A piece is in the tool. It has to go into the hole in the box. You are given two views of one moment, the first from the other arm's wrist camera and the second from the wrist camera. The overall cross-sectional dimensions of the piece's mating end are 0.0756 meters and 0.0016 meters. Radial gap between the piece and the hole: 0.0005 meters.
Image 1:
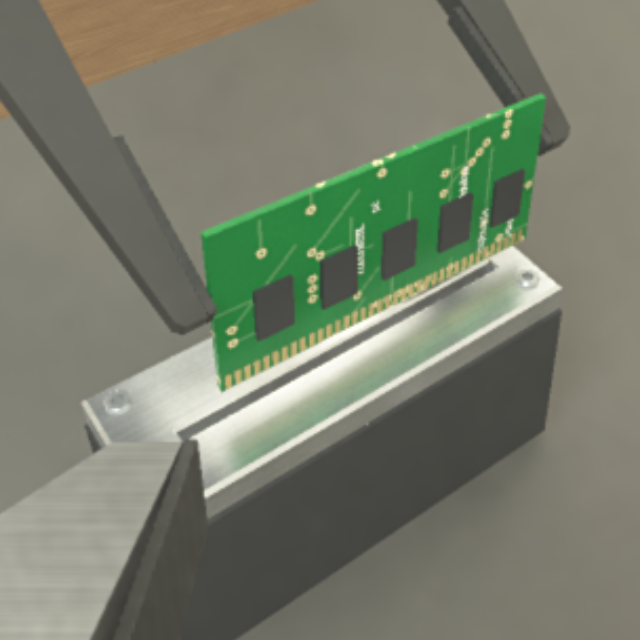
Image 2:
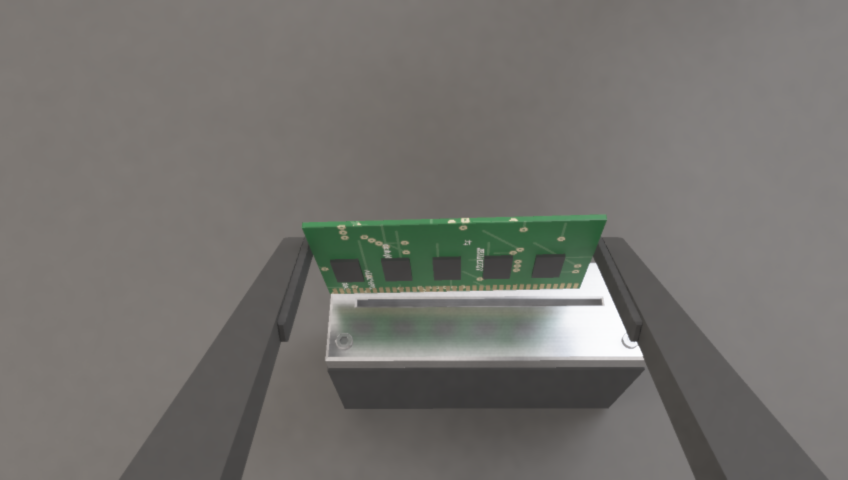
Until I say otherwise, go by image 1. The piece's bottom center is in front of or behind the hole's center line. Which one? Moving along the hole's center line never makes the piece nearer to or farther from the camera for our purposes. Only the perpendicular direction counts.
behind
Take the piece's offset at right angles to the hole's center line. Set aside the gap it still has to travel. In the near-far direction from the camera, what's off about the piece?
It's too far from the camera.
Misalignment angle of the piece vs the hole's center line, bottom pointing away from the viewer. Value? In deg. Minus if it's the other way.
-1
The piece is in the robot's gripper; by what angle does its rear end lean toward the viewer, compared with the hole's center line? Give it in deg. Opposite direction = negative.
-1
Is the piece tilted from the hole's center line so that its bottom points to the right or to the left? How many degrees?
left, 2 degrees
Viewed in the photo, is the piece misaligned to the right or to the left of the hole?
Right
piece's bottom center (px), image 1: (385, 306)
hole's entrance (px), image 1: (350, 341)
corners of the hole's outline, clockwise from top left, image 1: (180, 428), (486, 262), (493, 268), (186, 437)
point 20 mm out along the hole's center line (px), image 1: (347, 273)
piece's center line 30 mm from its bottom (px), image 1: (390, 194)
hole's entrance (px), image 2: (479, 301)
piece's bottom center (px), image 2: (453, 289)
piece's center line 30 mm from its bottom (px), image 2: (453, 239)
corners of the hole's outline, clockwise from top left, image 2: (359, 298), (599, 297), (600, 304), (359, 305)
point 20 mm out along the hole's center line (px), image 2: (484, 271)
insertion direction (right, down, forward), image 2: [0.01, 0.51, 0.86]
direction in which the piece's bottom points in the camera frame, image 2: [0.05, 0.51, 0.86]
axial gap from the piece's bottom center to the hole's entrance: 6.3 mm
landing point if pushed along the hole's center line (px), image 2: (453, 298)
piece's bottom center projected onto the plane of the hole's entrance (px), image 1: (385, 327)
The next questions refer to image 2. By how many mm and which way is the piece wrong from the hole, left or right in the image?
8.2 mm left
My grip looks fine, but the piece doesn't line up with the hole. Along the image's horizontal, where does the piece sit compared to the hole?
To the left of it.
